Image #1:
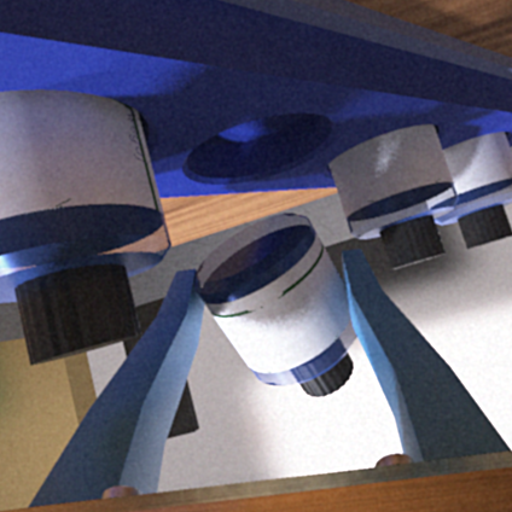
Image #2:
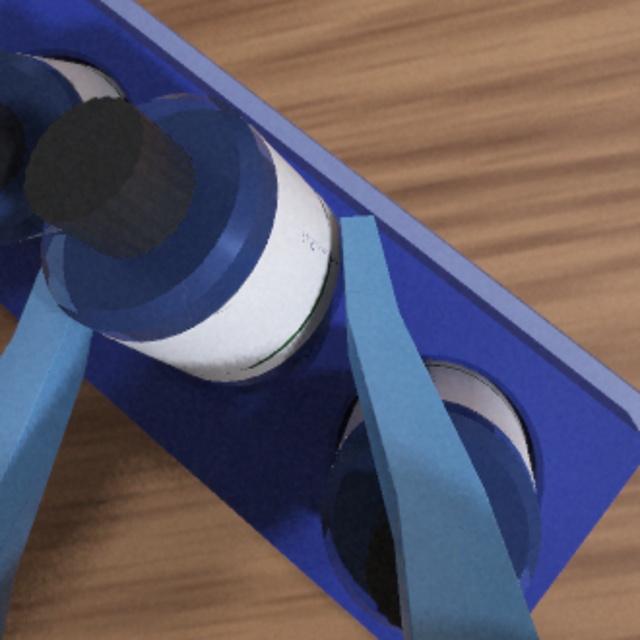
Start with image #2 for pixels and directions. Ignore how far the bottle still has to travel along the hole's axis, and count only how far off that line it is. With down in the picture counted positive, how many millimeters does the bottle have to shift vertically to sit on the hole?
6.9 mm
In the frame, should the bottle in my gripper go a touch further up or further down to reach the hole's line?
down
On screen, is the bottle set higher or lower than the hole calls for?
higher
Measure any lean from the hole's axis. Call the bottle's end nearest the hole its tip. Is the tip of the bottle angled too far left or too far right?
Too far right
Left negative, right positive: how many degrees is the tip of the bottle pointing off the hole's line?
14°
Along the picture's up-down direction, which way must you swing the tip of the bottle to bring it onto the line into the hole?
Upward
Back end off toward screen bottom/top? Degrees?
Toward screen top, 27°
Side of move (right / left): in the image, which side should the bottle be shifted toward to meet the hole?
Left
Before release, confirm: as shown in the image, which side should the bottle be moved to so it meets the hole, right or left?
Left
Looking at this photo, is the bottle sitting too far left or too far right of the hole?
It's sitting too far right.
